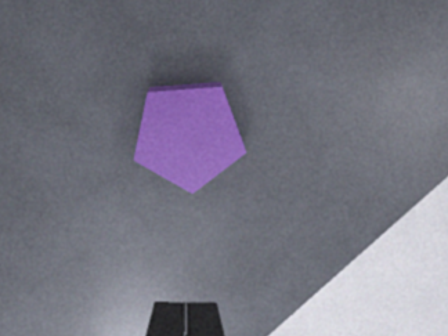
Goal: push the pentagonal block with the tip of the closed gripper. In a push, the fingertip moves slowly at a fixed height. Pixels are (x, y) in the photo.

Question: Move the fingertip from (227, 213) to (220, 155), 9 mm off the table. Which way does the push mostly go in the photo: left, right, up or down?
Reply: up

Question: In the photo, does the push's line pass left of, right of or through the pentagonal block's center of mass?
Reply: Right of it

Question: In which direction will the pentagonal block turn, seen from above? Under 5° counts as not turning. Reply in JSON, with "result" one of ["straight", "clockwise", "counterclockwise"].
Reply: {"result": "counterclockwise"}
